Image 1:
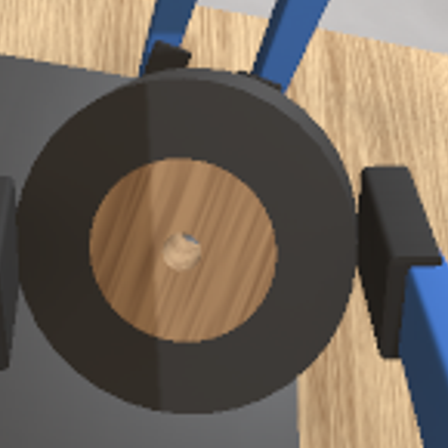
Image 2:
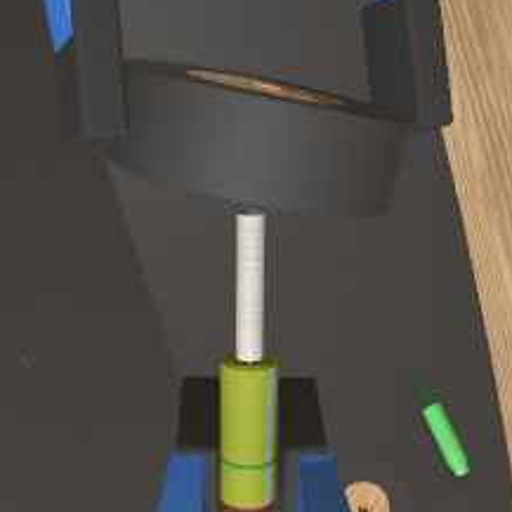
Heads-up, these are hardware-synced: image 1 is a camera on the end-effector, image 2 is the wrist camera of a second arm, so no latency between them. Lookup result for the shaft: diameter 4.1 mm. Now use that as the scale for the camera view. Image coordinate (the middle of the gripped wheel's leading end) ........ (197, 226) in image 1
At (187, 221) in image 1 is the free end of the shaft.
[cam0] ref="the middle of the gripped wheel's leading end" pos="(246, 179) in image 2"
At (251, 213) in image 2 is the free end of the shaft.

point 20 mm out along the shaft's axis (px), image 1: (193, 272)
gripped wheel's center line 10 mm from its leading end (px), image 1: (186, 244)
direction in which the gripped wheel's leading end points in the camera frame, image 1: [0.18, -0.25, 0.95]
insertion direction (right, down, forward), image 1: [0.01, -0.33, 0.94]
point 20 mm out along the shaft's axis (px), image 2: (251, 74)
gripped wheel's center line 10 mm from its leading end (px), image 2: (260, 111)
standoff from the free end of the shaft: 5 mm
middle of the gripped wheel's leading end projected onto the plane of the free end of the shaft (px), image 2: (246, 214)
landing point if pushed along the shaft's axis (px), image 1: (196, 214)

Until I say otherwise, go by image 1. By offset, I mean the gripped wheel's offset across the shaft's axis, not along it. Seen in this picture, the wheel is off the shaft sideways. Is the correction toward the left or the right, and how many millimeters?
Toward the left, 1 mm

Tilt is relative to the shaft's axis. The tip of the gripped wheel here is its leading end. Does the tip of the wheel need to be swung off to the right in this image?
No.

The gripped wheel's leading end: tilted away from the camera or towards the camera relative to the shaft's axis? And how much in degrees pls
away, 6°

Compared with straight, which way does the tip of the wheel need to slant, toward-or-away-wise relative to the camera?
Toward the camera

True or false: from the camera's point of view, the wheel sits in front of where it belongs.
True

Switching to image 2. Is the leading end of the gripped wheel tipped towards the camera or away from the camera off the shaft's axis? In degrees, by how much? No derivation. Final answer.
0°
